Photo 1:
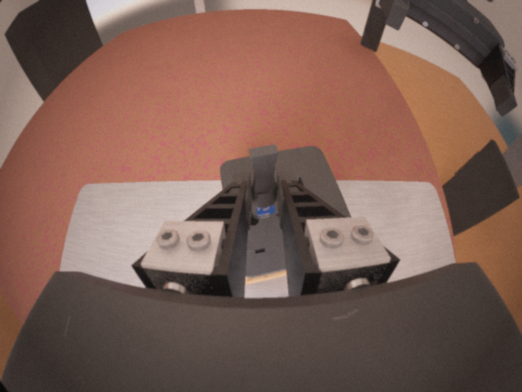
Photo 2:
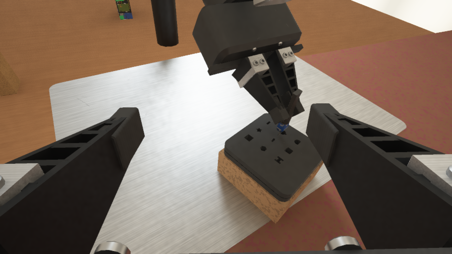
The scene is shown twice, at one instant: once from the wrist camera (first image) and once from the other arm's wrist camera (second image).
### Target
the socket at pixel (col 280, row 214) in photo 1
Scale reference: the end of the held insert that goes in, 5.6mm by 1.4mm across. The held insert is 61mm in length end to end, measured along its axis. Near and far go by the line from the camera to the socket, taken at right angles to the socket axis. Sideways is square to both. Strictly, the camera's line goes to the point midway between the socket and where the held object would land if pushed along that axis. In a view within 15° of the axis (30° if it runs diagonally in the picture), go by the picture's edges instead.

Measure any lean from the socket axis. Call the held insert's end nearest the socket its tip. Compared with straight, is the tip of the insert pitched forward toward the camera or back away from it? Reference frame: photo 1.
The tip is pitched forward toward the camera.

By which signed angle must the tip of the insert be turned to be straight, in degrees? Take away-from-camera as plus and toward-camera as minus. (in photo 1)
+3°

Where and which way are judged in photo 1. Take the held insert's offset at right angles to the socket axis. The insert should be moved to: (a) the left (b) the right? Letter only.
b

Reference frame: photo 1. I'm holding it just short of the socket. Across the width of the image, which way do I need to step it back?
To the right.

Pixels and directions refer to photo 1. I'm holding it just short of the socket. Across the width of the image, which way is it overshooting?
To the left.

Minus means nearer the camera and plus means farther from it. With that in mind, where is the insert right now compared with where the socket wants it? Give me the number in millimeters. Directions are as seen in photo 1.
-4 mm
